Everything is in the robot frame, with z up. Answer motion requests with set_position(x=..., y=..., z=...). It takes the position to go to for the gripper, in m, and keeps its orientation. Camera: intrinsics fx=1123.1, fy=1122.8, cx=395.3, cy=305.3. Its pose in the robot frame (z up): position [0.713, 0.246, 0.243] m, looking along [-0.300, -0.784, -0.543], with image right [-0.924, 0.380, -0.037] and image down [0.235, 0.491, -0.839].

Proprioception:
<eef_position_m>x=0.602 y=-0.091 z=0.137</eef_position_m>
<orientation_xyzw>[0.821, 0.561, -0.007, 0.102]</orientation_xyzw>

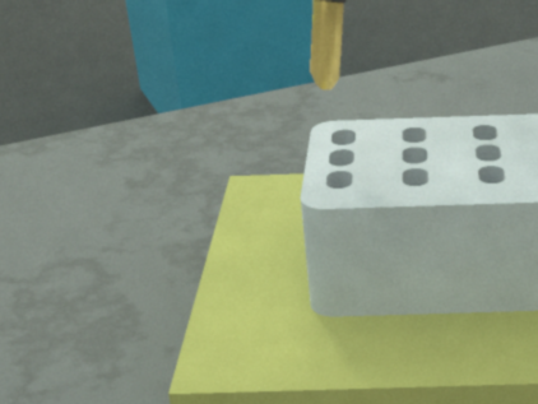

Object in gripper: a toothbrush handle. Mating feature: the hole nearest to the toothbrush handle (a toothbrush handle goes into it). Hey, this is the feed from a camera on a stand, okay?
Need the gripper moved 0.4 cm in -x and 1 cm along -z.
set_position(x=0.598, y=-0.091, z=0.127)
